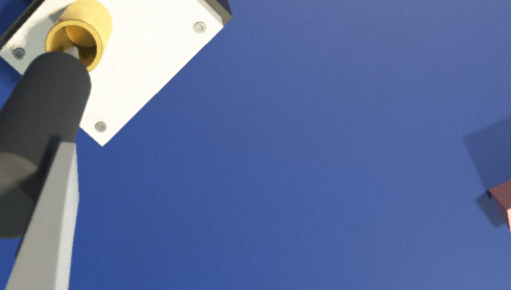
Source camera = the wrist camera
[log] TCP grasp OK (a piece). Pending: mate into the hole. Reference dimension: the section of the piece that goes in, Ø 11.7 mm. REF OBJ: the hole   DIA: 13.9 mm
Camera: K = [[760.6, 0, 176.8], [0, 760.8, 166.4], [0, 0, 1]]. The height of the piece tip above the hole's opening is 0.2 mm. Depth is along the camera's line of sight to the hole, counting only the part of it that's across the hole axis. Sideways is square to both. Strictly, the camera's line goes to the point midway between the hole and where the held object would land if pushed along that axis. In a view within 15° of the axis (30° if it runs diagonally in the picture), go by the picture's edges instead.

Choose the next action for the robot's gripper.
It's lined up and straight, so guide it straight in.
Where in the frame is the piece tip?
x=73, y=50
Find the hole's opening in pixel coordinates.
x=73, y=48
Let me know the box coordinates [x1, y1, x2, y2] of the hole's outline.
[50, 24, 97, 70]
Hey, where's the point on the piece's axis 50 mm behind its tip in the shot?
x=46, y=108
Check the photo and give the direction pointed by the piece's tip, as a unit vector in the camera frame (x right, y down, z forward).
[0.01, -0.41, 0.91]
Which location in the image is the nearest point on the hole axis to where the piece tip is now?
x=73, y=48
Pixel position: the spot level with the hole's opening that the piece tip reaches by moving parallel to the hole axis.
x=73, y=50
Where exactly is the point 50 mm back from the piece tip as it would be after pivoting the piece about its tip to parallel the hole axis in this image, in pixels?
x=45, y=100
